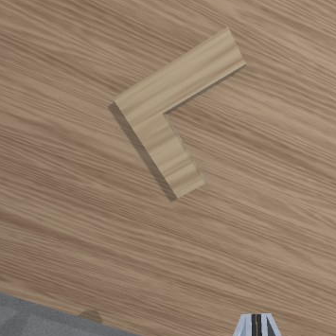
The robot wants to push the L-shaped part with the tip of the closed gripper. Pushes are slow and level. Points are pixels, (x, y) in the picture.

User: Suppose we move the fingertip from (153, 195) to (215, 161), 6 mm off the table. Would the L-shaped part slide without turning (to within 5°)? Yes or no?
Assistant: No
